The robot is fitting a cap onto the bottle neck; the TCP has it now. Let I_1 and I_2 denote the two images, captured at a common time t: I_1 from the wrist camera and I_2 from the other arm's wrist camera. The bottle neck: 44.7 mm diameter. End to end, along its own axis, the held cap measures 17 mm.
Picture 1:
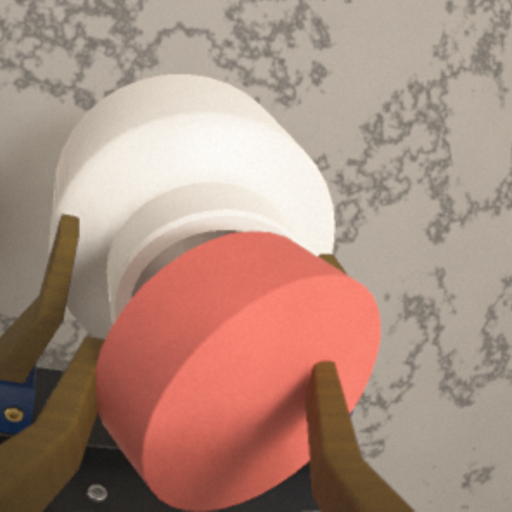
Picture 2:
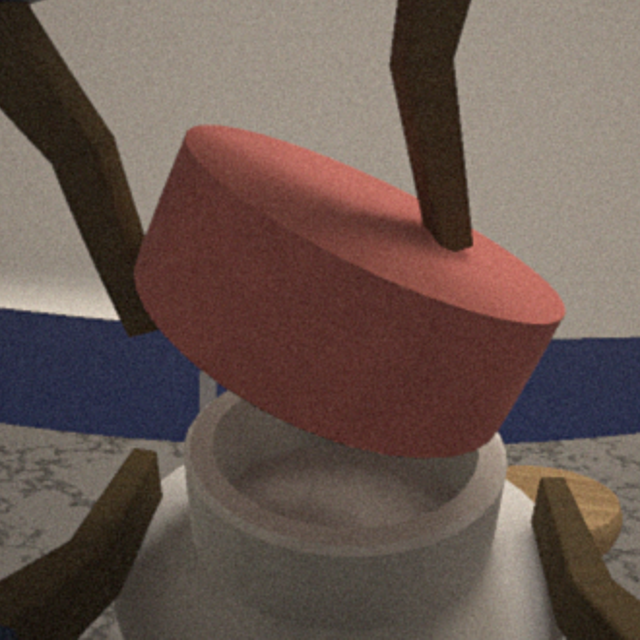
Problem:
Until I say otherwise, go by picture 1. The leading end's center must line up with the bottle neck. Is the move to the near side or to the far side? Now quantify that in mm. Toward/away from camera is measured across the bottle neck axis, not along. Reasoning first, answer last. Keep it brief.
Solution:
Picture 1: leading end at (217, 351), bottle neck at (216, 305)
Picture 2: leading end at (323, 332), bottle neck at (345, 439)
Let g be the gap along the axis, d the offset away from picture 1's camera, and s the offset to the right in picture 1
s ≈ -2.9 mm
In picture 1 it looks 8.2 mm out along the axis: 0.6 g + 0.8 d + 0.01 s = 8.2
In picture 2 it looks 13.7 mm out along the axis: 0.82 g - 0.51 d + 0.27 s = 13.7
Solving: g = 16.4 mm, d = -2.0 mm
Answer: 2.0 mm to the far side
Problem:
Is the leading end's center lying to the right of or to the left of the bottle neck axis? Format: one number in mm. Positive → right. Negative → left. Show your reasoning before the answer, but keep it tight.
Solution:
Leading end at (217, 351), bottle neck at (216, 305)
Gap along the axis ≈ 16.4 mm
Pushed straight on, it lands at (201, 302)
Its miss has a component of 13.6 px left
Scale that way ≈ 4.76 px/mm
Offset = 13.6 / 4.76 = 2.9 mm
Answer: -2.9
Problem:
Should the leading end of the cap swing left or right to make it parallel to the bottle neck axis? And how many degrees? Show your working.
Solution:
Leading end at (217, 351)
10 mm back along its center line: (249, 381)
If it were straight, that would be at (229, 386)
The difference has a component of 20.3 px right
At about 5.72 px/mm, that's 20.3 / 5.72 = 3.5 mm
Its tail end leans asin(3.5 / 10) = 20° that way, so its leading end points left
Answer: 20 degrees right
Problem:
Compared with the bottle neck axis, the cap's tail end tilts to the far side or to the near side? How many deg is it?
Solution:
8 degrees to the far side
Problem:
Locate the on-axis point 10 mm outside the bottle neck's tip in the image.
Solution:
(227, 333)
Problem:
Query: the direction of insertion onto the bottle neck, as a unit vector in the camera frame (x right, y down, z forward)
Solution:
[-0.26, -0.27, 0.93]
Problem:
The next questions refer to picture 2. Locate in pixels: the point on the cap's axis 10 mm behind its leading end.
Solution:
(355, 265)
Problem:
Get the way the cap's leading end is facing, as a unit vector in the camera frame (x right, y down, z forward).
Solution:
[-0.43, 0.89, 0.13]
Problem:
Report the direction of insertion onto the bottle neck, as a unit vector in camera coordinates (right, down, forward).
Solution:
[-0.07, 0.97, 0.22]
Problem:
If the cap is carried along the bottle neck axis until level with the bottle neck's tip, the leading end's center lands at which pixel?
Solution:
(320, 436)
